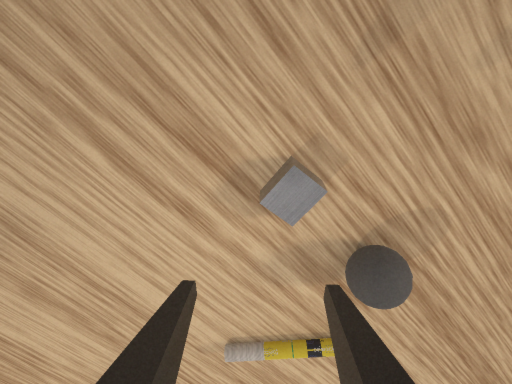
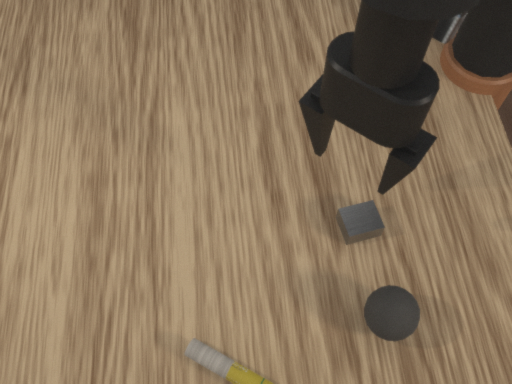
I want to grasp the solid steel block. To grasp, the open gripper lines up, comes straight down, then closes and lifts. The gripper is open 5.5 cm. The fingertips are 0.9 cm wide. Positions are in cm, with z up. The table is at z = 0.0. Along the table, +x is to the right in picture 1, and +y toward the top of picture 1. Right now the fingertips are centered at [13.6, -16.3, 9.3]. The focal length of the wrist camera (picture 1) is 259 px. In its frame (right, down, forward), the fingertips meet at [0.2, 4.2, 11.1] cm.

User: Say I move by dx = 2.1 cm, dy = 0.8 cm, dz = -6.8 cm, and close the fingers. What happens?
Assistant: The fingers miss it, and close on air.

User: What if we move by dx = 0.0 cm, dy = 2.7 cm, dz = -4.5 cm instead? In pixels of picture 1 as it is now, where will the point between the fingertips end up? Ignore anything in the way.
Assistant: [261, 188]

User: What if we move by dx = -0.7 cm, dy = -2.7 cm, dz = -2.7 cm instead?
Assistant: [247, 287]

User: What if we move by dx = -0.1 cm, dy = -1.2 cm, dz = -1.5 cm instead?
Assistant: [257, 283]

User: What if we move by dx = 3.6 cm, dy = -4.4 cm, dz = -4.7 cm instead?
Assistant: [315, 285]

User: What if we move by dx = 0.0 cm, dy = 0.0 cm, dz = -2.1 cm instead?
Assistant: [260, 256]

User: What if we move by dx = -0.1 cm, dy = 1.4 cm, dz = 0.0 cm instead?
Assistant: [258, 263]

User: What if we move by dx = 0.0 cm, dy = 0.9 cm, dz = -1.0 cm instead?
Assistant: [260, 256]
